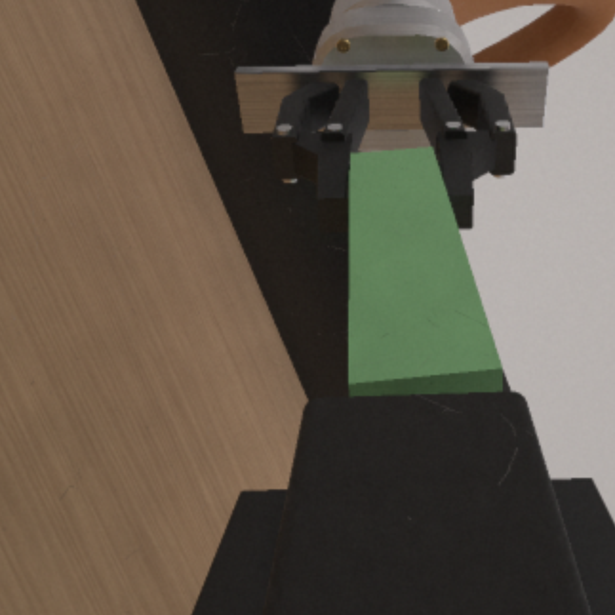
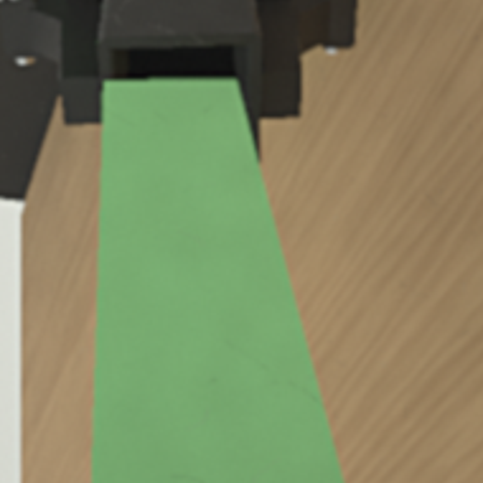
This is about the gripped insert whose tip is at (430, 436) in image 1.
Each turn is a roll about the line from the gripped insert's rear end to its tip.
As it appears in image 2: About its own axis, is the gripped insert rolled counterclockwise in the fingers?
no
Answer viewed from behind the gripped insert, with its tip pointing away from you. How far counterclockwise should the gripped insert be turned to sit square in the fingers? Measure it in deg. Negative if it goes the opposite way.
3
